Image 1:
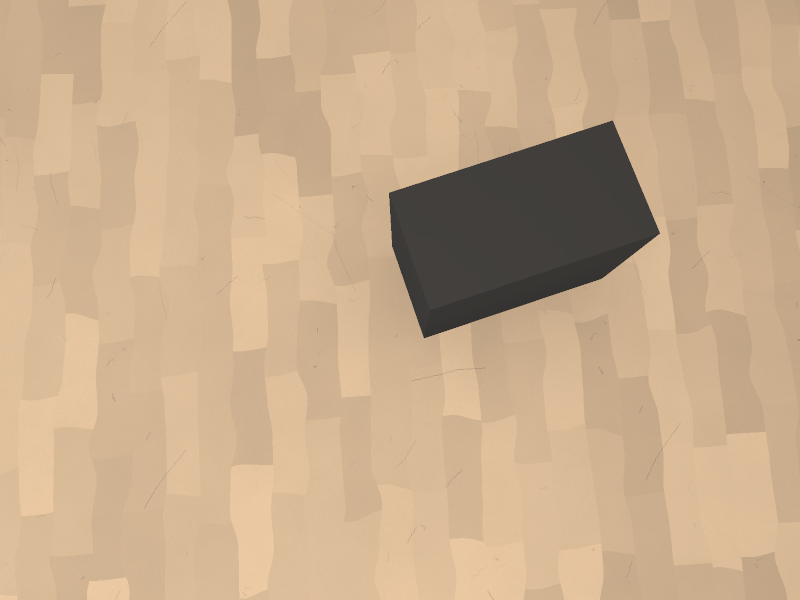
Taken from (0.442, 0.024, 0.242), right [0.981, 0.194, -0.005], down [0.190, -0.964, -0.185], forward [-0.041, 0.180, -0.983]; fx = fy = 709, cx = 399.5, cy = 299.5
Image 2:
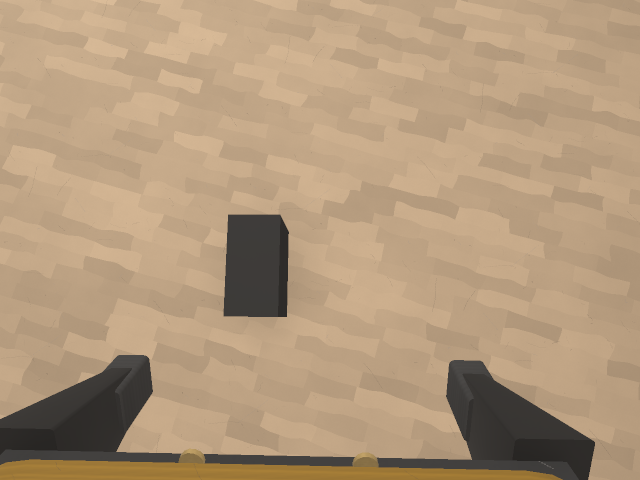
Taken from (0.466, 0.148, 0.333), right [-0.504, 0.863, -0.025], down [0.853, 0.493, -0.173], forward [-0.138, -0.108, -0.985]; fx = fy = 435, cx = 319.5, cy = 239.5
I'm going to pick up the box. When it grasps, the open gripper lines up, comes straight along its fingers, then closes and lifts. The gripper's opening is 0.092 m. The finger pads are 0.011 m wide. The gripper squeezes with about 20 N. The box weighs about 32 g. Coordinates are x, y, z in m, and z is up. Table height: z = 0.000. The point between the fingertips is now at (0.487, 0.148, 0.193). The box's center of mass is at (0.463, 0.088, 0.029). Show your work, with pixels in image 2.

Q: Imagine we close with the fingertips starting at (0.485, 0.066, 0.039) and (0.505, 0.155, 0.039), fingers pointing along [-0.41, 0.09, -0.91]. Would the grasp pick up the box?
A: Open fingertips: (212, 278) and (310, 374)
Their height above the table: 0.039 m
Way in: clear.
The fingers overlap it by 0.020 m from their tips.
They meet a corner or a slope.
That's too steep for friction to hold.
Answer: No
